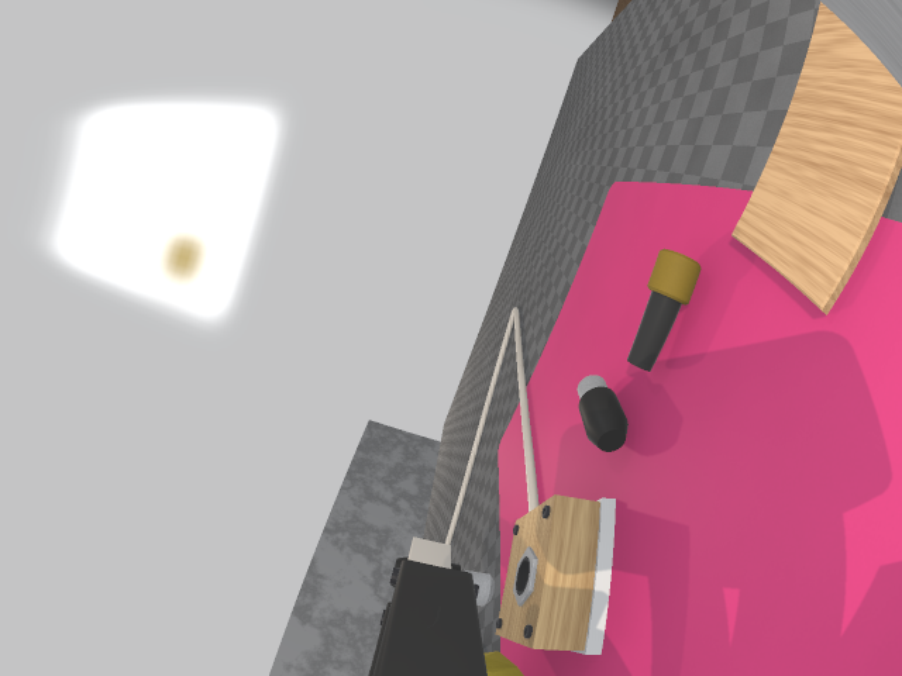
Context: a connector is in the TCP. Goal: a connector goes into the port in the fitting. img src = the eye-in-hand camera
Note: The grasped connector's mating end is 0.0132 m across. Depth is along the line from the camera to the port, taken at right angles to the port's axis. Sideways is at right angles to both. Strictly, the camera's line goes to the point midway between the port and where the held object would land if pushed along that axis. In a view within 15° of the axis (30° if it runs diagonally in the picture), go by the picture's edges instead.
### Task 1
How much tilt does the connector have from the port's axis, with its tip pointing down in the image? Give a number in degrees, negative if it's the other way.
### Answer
-1
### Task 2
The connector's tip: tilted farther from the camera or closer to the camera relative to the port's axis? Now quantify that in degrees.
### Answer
1° farther
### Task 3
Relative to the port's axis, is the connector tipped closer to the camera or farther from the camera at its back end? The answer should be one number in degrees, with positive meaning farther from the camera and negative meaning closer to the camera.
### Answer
-1
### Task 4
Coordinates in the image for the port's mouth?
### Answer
[522, 576]
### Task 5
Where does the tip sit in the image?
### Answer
[491, 590]
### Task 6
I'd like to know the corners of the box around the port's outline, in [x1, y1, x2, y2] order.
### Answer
[517, 559, 528, 592]
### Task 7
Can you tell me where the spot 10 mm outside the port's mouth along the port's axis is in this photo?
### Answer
[497, 572]
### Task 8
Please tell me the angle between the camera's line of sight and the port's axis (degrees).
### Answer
73
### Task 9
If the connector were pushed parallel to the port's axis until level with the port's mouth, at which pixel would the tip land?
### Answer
[515, 594]
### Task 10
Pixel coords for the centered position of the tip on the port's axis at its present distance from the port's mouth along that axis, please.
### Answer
[497, 572]
